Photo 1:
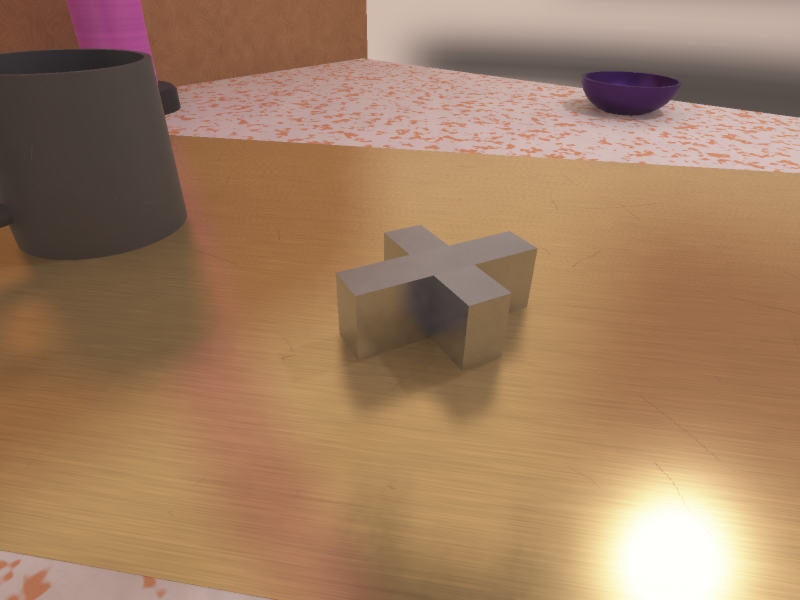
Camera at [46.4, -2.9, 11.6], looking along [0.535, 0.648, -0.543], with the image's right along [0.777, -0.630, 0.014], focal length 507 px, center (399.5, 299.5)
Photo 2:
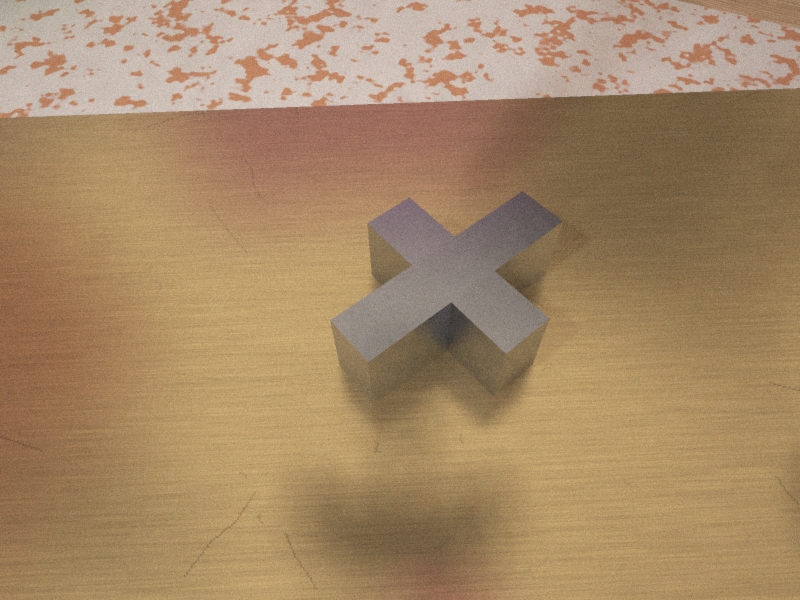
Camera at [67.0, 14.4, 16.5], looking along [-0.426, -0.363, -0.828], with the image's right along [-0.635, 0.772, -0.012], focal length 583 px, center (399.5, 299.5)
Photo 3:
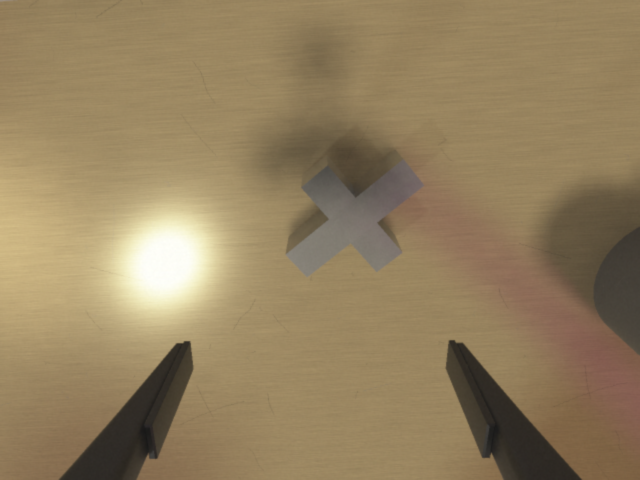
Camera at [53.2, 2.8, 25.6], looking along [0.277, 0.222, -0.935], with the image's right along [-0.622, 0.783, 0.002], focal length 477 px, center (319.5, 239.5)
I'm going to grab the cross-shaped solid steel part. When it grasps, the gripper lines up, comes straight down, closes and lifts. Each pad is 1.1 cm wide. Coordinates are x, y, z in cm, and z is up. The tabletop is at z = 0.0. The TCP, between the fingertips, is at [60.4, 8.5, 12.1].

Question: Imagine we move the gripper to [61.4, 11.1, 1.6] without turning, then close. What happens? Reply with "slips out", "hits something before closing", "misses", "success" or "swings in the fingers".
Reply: misses

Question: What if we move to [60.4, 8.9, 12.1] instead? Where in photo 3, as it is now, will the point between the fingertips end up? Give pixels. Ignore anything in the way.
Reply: [329, 361]

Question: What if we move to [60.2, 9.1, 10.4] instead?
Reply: [336, 332]

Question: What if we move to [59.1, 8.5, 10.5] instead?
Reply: [341, 304]

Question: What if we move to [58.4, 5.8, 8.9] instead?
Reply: [295, 230]

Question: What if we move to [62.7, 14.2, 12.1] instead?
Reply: [401, 475]

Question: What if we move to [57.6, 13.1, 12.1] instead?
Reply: [477, 369]

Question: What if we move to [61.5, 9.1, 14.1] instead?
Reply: [312, 426]
